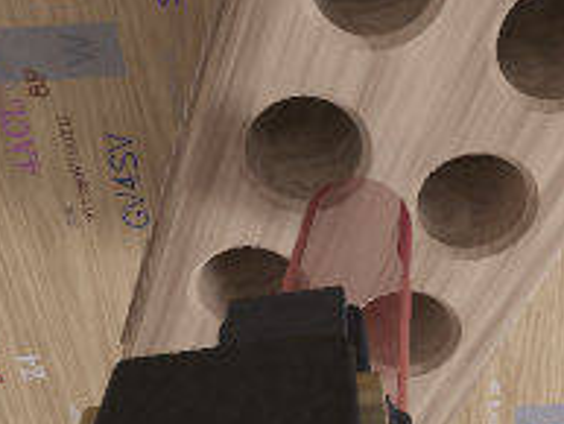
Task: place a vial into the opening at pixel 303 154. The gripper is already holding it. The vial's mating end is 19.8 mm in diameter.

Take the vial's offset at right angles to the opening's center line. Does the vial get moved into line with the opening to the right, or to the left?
left

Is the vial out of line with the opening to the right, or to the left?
right

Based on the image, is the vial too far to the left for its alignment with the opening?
No

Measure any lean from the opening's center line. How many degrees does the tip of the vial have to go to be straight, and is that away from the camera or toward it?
10°, toward the camera

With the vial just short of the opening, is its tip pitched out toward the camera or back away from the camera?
Back away from the camera

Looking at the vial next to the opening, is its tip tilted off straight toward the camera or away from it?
Its tip is tilted off away from the camera.

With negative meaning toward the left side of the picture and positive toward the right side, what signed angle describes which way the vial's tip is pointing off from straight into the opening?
+6°

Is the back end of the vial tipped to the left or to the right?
left

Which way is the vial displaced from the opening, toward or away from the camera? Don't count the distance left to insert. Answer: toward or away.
away

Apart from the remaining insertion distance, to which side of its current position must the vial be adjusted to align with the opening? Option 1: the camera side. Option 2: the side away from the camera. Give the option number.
1
